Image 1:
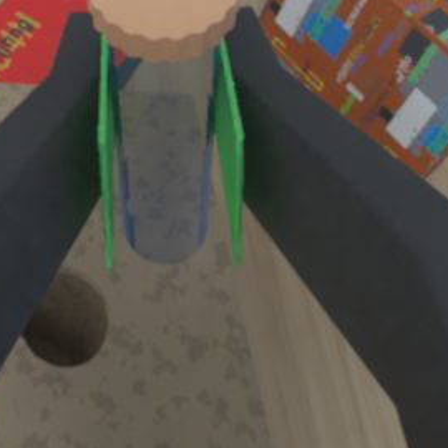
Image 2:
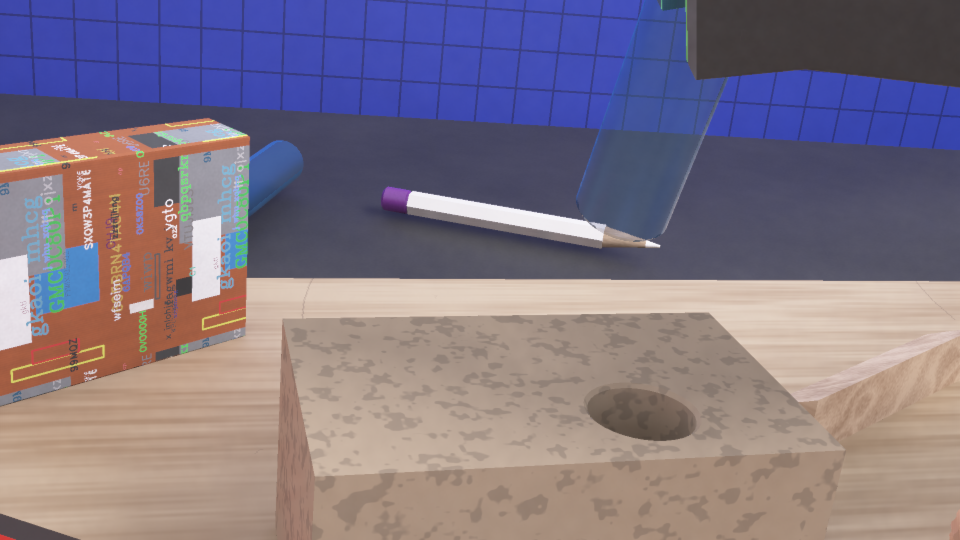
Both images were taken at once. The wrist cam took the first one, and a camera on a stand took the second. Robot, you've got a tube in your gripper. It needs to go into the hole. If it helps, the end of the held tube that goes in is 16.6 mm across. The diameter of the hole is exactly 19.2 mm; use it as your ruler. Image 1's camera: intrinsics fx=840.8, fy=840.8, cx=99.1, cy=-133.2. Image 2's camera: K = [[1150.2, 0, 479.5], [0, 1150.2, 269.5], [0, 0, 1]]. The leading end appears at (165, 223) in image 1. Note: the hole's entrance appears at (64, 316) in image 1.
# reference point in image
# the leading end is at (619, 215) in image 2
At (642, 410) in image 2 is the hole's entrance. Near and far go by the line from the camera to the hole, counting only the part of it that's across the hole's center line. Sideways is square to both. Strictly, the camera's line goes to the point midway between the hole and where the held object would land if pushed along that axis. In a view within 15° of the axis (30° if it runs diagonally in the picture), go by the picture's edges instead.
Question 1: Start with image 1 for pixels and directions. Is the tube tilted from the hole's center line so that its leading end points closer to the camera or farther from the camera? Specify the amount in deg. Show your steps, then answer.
Leading end at (165, 223)
50 mm back along its center line: (163, 81)
If it were straight, that would be at (249, 59)
The difference has a component of 49.6 px closer to the camera
At about 4.65 px/mm, that's 49.6 / 4.65 = 10.7 mm
Its upper end leans asin(10.7 / 50) = 12° that way, so its leading end points farther from the camera
So: farther, 12°

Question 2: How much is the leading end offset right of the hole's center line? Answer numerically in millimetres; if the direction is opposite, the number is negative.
9.9

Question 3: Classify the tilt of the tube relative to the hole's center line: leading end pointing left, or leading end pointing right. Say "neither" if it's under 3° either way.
right

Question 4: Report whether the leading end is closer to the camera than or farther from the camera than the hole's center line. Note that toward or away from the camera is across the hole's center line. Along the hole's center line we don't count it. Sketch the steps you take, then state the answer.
Image 1: leading end at (165, 223), hole at (64, 316)
Image 2: leading end at (619, 215), hole at (642, 410)
Let g be the gap along the axis, d the offset away from image 1's camera, and s the offset to the right in image 1
s ≈ 9.9 mm
In image 1 it looks 22.8 mm out along the axis: 0.45 g + 0.89 d - 0.05 s = 22.8
In image 2 it looks 32.6 mm out along the axis: 0.89 g + 0.04 d + 0.46 s = 32.6
Solving: g = 31.0 mm, d = 10.5 mm
So: farther
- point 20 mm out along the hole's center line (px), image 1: (85, 269)
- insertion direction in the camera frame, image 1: [-0.23, 0.77, 0.59]
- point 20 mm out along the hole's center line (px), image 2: (659, 306)
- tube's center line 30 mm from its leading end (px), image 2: (677, 64)
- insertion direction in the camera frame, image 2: [-0.10, 0.92, 0.37]
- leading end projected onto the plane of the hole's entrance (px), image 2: (596, 374)
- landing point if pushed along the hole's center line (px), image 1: (126, 298)

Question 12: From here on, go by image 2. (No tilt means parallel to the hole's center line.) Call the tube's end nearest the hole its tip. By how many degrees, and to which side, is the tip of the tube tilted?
11° to the left

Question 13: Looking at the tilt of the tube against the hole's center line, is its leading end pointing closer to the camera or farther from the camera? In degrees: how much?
farther, 14°

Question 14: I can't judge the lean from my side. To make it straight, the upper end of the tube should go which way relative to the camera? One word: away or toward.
away
